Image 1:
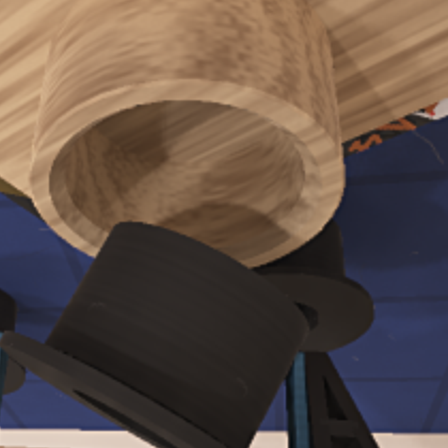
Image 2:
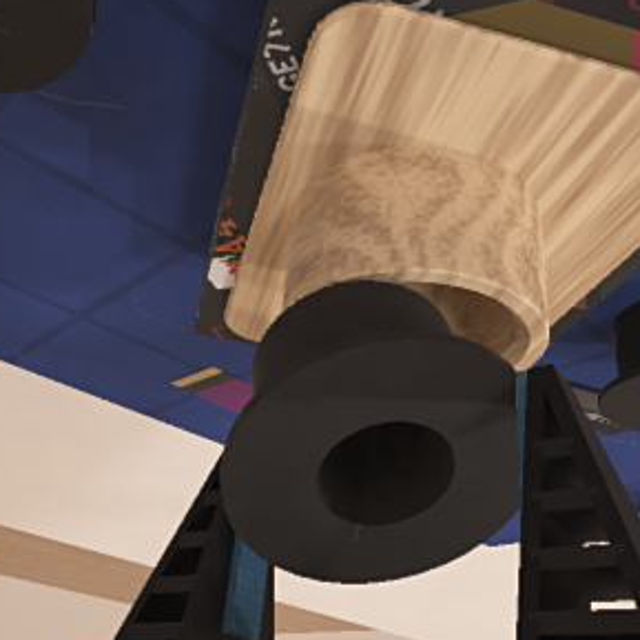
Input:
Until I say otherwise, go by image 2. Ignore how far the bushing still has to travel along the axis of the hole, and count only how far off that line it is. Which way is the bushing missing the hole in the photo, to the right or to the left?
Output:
It's missing it to the left.
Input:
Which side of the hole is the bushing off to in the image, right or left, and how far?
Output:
Left, 8.7 mm
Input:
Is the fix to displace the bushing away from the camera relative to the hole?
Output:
Yes
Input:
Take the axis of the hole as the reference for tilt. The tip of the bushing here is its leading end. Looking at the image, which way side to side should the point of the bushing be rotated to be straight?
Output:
Right
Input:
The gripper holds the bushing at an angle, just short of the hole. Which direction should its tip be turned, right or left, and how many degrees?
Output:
Right, 14 degrees
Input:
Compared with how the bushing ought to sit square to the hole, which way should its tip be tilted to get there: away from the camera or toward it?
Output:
Toward it
